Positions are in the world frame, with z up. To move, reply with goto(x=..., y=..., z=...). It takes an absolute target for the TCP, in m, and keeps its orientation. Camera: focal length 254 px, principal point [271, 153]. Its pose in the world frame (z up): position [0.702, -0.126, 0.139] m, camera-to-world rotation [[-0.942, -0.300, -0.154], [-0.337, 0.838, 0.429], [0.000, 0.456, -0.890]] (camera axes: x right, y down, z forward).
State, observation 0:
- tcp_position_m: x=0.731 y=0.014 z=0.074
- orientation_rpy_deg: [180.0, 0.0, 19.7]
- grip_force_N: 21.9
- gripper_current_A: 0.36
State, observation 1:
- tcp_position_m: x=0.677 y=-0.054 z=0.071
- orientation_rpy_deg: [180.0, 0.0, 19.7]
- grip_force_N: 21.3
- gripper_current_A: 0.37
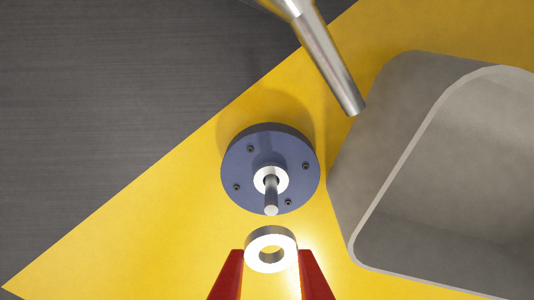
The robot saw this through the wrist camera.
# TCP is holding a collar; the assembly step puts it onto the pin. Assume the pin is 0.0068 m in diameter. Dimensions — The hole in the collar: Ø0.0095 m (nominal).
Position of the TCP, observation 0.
x=0.731 y=0.014 z=0.074
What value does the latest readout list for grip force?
21.3 N
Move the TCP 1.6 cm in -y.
goto(x=0.677, y=-0.070, z=0.071)
